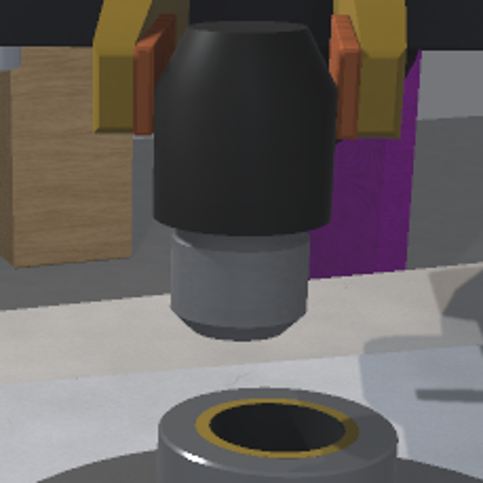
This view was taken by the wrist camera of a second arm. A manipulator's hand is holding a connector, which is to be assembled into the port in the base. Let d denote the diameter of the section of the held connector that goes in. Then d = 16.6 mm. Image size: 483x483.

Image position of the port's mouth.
(276, 426)
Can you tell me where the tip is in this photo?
(237, 327)
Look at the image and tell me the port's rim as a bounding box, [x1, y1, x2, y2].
[209, 403, 345, 452]
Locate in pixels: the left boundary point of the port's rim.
(209, 423)
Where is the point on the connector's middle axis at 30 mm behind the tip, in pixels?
(245, 81)
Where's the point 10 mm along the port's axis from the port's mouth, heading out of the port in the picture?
(280, 351)
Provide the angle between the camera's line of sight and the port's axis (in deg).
69°
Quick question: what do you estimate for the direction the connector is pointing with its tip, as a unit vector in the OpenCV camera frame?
[0.01, 0.95, 0.32]
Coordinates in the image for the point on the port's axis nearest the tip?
(281, 328)
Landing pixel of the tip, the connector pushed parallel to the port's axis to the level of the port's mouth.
(234, 425)
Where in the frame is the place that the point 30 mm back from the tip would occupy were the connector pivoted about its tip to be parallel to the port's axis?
(245, 81)
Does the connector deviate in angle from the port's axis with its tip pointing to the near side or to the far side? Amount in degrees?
Near side, 1°
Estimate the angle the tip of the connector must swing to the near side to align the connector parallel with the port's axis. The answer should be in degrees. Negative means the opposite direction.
-1
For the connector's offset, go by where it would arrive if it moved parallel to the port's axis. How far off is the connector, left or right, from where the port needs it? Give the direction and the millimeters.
5 mm left
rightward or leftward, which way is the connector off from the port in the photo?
leftward
